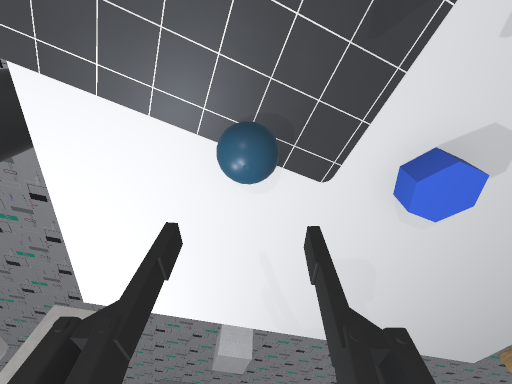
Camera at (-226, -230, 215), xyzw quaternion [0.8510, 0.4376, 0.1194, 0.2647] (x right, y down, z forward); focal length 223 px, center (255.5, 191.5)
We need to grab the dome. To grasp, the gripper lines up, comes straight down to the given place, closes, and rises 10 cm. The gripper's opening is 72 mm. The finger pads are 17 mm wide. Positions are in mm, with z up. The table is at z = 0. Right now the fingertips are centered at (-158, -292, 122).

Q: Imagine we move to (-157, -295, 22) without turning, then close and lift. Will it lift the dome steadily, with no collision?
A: No.
